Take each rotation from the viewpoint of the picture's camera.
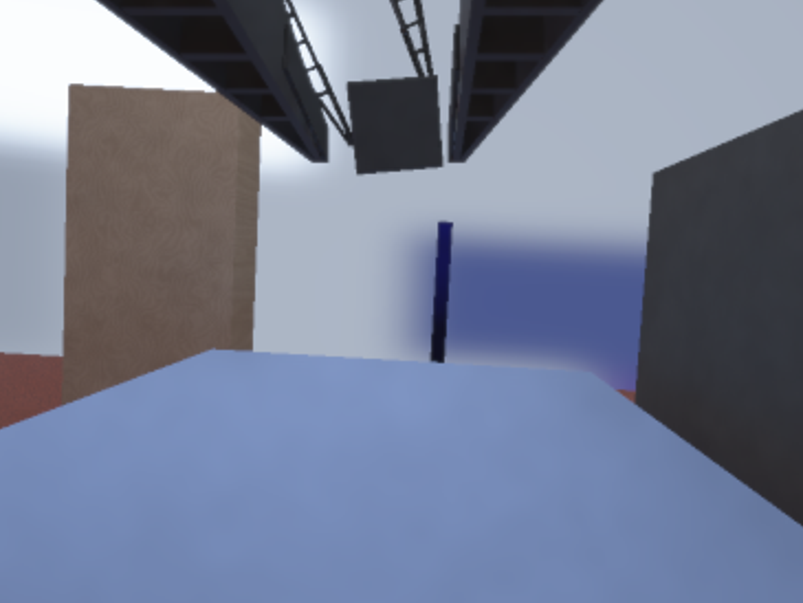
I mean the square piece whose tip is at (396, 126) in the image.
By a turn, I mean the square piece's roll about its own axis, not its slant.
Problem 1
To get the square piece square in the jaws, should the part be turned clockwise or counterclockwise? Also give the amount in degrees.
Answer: Counterclockwise, 18°
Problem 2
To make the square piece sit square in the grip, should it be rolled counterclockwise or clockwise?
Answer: Counterclockwise
